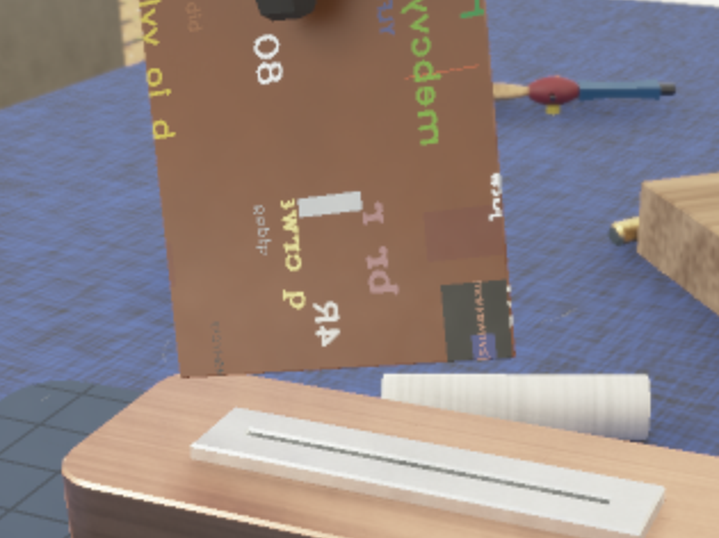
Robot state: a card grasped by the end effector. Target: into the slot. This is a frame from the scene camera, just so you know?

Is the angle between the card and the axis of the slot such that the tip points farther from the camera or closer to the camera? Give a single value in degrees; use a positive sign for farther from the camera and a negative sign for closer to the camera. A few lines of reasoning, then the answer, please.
If it were straight, the card would be seen about 65° from end-on
It's seen about 86° from end-on
Its upper end leans 86 - 65 = 21° farther from the camera, so its tip points closer to the camera
Final answer: -21
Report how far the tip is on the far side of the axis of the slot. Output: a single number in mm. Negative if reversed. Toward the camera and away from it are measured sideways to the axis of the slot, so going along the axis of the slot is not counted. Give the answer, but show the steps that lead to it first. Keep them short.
Tip at [337, 368], slot at [419, 464]
Gap along the axis ≈ 12.3 mm
Pushed straight in, it lands at [340, 446]
Its miss has a component of 19.4 px farther from the camera
Scale that way ≈ 3.34 px/mm
Offset = 19.4 / 3.34 = 5.8 mm
Final answer: 5.8
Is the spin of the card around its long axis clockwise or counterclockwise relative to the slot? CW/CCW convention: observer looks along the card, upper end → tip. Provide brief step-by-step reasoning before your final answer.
Across its tip, its midline runs from [189, 377] to [504, 358]
Matched to the slot, that would run from [183, 378] to [509, 357]
So it's rolled about 4° clockwise
Final answer: Clockwise
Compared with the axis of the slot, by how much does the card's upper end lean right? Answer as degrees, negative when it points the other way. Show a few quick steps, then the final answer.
Tip at [337, 368]
30 mm back along its center line: [316, 152]
If it were straight, that would be at [329, 160]
The difference has a component of 15.7 px left
At about 7.46 px/mm, that's 15.7 / 7.46 = 2.1 mm
Its upper end leans asin(2.1 / 30) = 4° that way, so its tip points right
Final answer: -4
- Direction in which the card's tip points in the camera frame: [0.10, 0.99, 0.11]
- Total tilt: 22°
